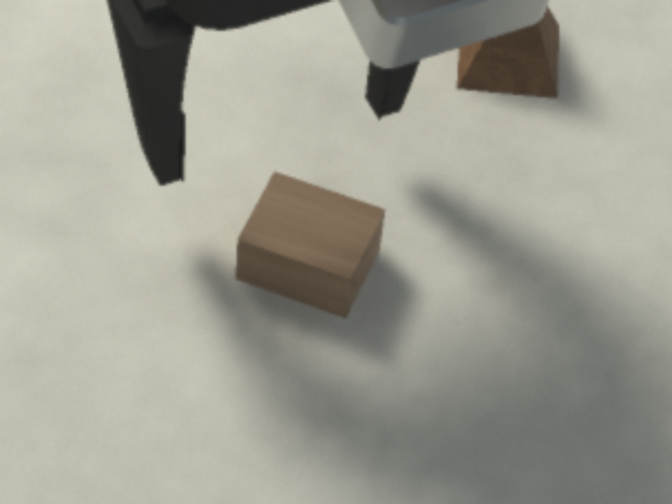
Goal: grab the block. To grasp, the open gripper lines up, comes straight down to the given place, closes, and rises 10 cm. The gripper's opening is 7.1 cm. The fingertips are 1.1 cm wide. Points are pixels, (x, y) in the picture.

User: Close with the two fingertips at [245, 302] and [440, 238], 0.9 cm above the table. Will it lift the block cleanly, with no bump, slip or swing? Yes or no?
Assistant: No
